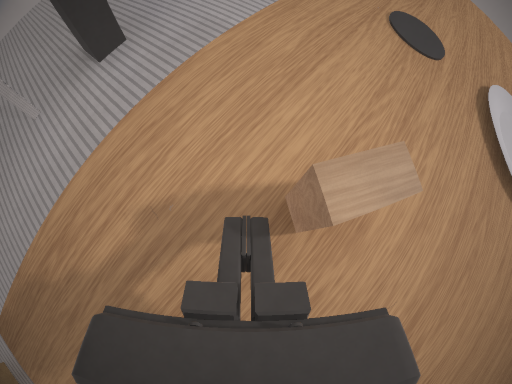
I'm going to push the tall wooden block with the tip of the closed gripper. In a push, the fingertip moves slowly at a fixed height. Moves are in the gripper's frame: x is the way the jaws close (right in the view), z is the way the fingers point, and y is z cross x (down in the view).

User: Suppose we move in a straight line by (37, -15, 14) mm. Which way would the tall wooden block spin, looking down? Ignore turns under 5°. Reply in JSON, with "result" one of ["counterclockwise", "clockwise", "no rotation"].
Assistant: {"result": "clockwise"}

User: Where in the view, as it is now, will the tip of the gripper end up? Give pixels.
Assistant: (308, 189)

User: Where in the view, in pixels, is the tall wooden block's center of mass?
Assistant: (344, 194)

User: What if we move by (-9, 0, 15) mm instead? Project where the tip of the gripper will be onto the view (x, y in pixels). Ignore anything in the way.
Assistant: (231, 209)

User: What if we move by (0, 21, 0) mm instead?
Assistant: (246, 249)

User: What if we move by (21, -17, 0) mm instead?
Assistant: (284, 200)
